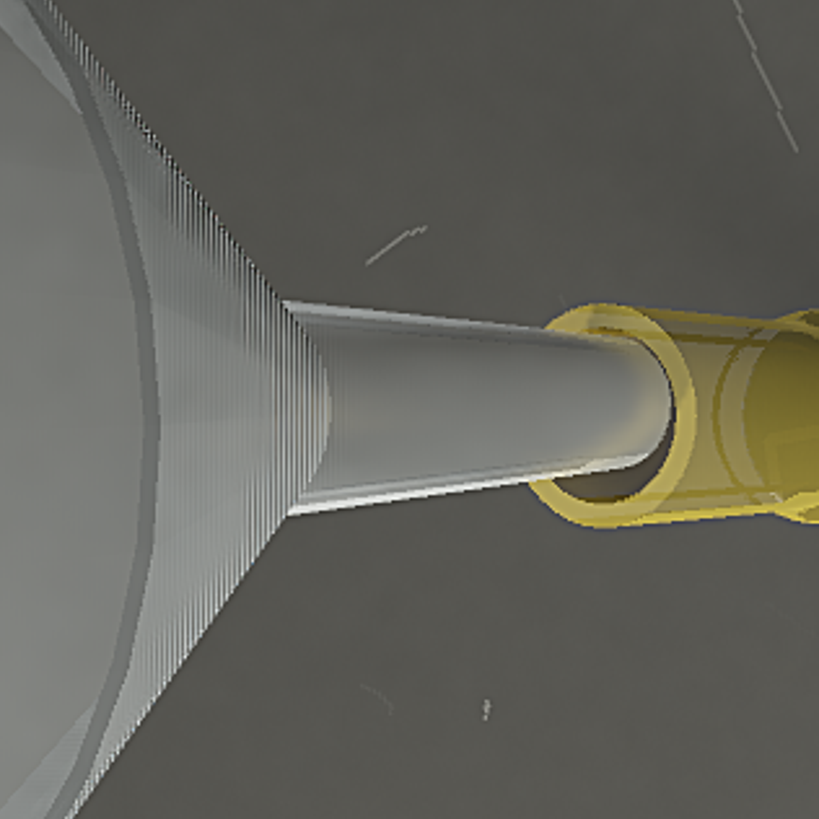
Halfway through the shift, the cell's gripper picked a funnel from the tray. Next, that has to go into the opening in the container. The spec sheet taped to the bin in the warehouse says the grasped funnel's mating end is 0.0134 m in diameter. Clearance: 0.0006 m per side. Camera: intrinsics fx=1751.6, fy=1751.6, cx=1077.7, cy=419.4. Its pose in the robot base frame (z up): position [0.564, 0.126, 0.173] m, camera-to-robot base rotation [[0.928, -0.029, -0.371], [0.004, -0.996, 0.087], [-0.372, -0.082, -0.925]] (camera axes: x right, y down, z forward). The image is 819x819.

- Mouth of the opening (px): (600, 415)
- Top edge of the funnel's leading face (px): (612, 336)
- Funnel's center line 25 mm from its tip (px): (406, 405)
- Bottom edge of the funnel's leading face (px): (612, 468)
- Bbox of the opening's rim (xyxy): [528, 327, 676, 504]
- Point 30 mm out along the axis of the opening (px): (320, 414)
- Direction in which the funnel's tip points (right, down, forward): [0.30, -0.02, 0.95]
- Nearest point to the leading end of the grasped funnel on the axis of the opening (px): (597, 415)
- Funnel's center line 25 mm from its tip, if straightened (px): (388, 399)
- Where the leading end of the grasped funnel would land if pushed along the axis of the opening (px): (616, 402)

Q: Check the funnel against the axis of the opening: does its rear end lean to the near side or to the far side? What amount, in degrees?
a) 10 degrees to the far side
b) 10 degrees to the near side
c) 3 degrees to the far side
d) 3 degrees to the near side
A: d

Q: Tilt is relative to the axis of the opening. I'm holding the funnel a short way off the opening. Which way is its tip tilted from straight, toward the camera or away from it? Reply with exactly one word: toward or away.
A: away

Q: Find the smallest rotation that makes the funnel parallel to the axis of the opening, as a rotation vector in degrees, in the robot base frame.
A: [-1, -3, 0]

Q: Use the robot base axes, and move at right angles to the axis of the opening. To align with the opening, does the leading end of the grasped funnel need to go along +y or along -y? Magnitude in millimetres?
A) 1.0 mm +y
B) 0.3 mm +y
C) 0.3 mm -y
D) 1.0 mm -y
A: D

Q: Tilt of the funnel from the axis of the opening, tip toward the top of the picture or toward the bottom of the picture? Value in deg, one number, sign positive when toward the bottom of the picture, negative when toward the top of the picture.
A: -1

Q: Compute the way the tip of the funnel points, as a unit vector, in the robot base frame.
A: [-0.07, 0.10, -0.99]

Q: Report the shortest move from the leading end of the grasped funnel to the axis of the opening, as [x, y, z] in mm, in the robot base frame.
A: [-1.5, -1.0, -0.1]

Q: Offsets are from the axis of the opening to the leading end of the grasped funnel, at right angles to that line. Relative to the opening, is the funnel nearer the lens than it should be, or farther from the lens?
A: Nearer

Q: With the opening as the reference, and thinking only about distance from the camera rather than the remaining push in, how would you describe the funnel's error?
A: Closer to the camera than the target
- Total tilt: 4 degrees
